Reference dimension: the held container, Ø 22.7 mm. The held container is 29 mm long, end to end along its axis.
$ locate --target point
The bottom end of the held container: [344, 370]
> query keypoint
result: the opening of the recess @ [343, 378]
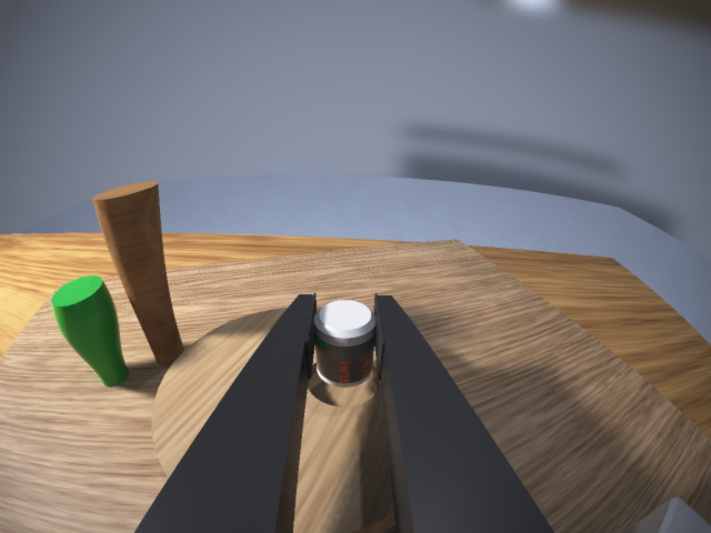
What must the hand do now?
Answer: It's lined up and straight, so slide it straight in.

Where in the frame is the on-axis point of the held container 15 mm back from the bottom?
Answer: [344, 343]

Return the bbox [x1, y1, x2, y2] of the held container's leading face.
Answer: [322, 355, 367, 387]

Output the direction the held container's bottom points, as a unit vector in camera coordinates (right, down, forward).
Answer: [-0.03, 0.90, 0.44]

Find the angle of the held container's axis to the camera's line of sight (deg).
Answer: 45

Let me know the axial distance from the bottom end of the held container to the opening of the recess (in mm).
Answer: 6.4

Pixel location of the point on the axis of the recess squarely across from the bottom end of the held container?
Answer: [343, 367]

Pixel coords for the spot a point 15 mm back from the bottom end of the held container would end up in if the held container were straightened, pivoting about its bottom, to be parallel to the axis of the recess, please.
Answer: [344, 343]

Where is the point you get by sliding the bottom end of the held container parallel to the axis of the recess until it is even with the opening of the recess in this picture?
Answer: [344, 380]
